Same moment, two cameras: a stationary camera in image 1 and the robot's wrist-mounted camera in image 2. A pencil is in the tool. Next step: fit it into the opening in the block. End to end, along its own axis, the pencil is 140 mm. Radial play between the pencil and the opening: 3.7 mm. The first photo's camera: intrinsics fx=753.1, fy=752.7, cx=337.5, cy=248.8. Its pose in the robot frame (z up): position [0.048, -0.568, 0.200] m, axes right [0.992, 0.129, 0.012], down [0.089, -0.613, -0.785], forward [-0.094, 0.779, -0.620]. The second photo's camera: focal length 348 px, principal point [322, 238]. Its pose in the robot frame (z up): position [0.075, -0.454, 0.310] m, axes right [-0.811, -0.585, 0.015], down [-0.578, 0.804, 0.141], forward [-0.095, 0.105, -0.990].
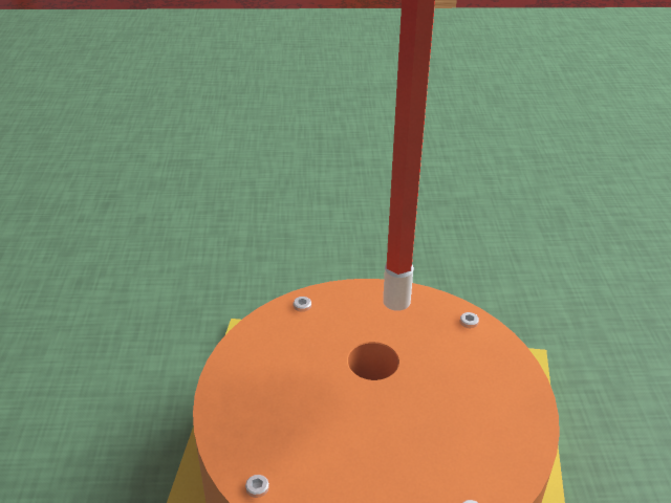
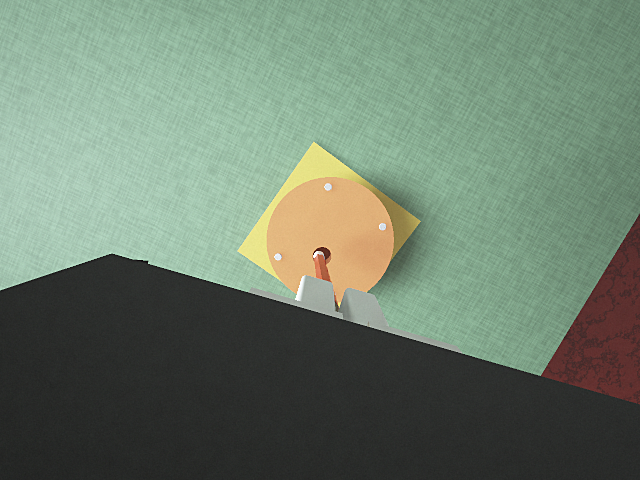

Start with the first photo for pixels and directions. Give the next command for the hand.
Swing the pencil's tail end 2° away from the camera, pivoting on its leading end. Shift the pencil 5 mm left and 3 mm away from the camera. Then push it straight in.
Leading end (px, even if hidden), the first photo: [396, 303]
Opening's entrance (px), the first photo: [373, 360]
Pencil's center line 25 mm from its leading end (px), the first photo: [401, 232]
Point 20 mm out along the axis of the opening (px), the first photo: [376, 310]
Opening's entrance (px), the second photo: [322, 256]
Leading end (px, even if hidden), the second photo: [318, 255]
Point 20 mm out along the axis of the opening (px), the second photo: [322, 261]
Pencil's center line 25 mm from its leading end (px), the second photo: [320, 261]
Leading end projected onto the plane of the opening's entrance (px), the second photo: [318, 249]
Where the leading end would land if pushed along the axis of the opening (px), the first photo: [391, 369]
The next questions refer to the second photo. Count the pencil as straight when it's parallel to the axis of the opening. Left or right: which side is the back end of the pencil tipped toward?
Right
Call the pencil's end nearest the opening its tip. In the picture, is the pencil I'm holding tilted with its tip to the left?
Yes
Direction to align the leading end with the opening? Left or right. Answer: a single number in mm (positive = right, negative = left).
3
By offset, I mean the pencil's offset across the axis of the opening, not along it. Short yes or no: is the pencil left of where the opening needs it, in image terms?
Yes
